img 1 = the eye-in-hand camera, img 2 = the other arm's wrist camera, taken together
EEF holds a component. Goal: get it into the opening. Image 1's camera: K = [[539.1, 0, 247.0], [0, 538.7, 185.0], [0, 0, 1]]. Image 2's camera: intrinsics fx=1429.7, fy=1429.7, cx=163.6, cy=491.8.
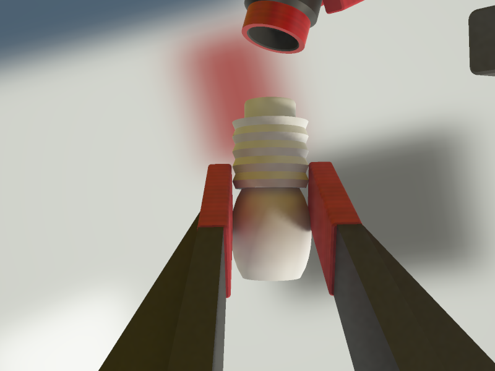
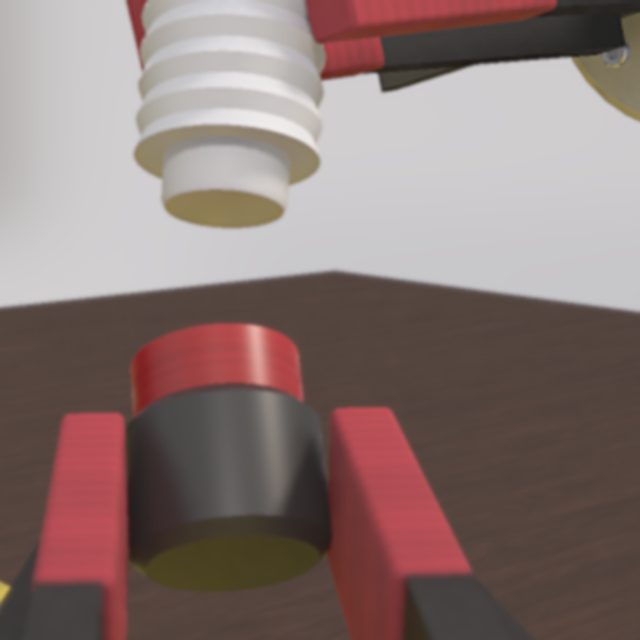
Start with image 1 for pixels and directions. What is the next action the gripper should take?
Swing the component's back end 15 deg left and 3 deg closer to the camera, pivoting on its tip. Shift the component 4 mm left. Then push it straight in.
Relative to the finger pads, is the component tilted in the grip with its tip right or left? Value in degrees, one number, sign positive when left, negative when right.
-1
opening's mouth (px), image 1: (272, 39)
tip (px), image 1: (269, 101)
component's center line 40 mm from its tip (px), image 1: (271, 241)
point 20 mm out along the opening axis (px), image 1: (255, 104)
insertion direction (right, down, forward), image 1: [0.26, -0.96, 0.11]
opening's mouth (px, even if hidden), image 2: (214, 363)
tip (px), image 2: (223, 209)
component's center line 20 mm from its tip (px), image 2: (233, 45)
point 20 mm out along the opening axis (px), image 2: (200, 212)
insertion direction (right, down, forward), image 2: [0.07, 0.93, -0.36]
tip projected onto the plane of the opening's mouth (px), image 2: (237, 350)
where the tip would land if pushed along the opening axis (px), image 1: (285, 42)
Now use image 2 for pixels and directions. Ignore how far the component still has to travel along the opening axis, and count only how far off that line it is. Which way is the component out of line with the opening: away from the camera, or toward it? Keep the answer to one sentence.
It is out of line toward the camera.
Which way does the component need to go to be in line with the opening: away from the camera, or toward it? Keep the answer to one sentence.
It needs to go away from the camera.
